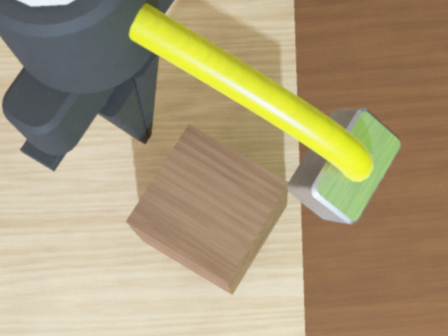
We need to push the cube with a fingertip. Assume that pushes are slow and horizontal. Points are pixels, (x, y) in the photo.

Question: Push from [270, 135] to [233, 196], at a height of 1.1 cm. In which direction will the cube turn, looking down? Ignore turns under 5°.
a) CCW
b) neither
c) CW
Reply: b

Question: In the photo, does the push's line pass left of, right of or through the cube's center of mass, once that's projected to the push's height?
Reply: Through it

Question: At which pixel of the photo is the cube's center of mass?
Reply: [211, 213]
